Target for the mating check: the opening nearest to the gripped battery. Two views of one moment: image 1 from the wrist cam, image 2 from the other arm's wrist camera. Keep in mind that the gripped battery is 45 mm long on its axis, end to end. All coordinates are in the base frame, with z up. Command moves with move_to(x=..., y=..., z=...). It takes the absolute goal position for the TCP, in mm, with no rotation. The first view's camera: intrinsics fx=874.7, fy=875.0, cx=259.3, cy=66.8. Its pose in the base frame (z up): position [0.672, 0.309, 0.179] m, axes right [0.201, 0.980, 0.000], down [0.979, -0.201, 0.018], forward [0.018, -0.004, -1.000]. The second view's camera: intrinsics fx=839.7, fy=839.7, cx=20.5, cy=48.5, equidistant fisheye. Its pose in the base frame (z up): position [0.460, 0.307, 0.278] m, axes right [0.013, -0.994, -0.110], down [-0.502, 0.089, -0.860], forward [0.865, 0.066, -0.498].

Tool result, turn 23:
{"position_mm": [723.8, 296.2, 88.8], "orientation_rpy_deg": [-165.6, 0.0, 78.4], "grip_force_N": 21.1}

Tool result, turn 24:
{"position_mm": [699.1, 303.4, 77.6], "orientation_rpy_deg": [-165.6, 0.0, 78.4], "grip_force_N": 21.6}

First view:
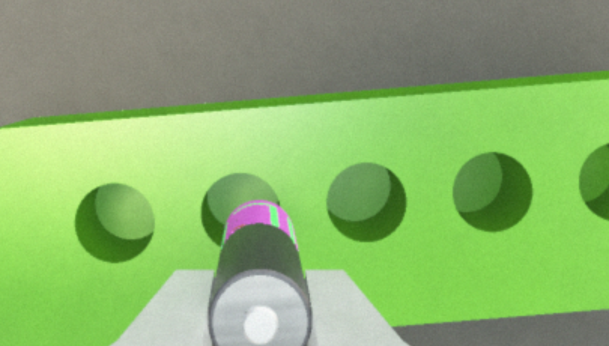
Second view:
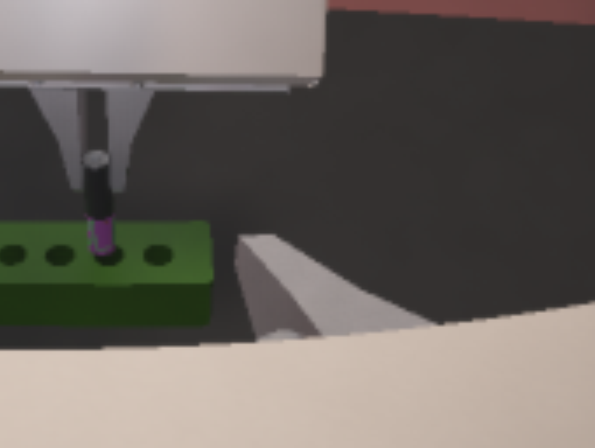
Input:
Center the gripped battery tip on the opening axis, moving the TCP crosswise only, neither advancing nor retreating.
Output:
move_to(x=695.7, y=301.2, z=77.6)

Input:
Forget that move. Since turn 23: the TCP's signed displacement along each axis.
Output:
[-24.7, 7.2, -11.2]
